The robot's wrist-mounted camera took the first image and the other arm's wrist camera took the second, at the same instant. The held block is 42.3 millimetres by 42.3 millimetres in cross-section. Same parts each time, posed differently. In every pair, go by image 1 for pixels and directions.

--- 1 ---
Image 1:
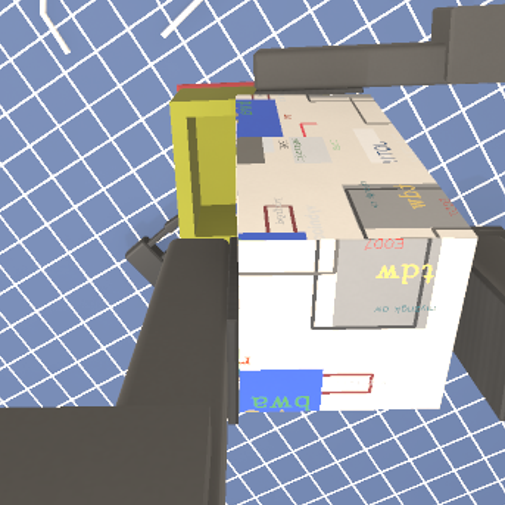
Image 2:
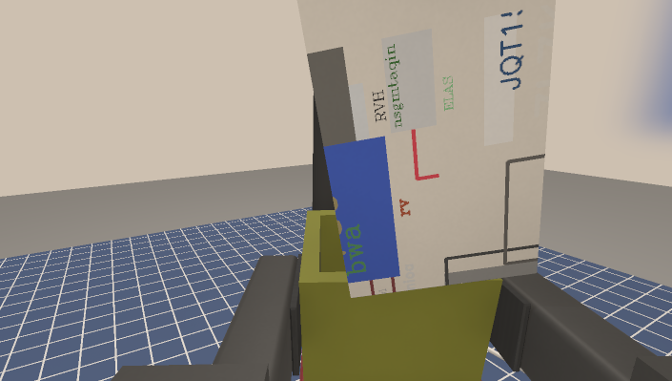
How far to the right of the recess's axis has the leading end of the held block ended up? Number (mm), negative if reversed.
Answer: 16.9
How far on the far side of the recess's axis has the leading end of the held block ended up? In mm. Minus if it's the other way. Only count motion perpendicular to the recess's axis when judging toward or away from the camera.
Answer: -4.1
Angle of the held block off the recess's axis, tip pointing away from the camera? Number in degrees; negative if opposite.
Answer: -9
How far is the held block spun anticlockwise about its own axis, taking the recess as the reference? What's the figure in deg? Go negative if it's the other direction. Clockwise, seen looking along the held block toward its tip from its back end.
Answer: -2
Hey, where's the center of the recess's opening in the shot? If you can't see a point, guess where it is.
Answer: (253, 176)
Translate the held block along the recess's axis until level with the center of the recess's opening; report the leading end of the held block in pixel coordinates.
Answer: (298, 153)
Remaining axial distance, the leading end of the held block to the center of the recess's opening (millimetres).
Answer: 5.0 mm

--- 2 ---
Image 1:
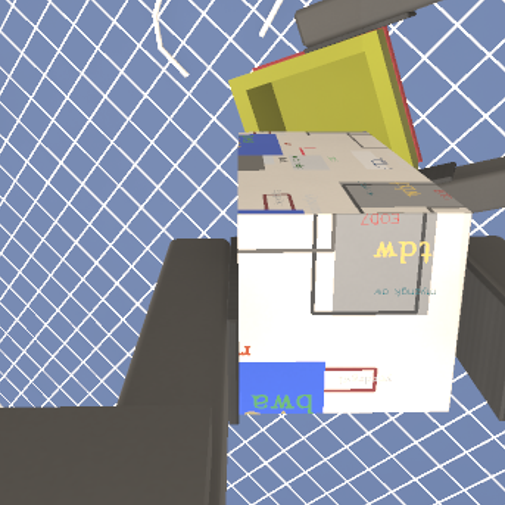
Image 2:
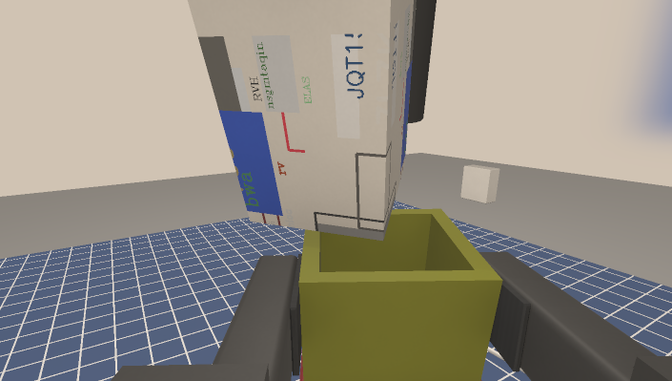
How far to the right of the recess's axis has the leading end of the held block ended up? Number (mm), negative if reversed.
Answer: -3.9
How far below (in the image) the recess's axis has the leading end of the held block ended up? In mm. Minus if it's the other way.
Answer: 19.1
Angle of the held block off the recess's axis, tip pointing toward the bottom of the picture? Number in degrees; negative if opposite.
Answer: 1
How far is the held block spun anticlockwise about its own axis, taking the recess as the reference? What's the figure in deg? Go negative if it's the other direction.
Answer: -19
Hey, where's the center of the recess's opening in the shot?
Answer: (321, 131)
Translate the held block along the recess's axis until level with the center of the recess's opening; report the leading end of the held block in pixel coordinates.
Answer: (308, 182)
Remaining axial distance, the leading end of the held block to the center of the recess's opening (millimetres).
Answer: 13.2 mm
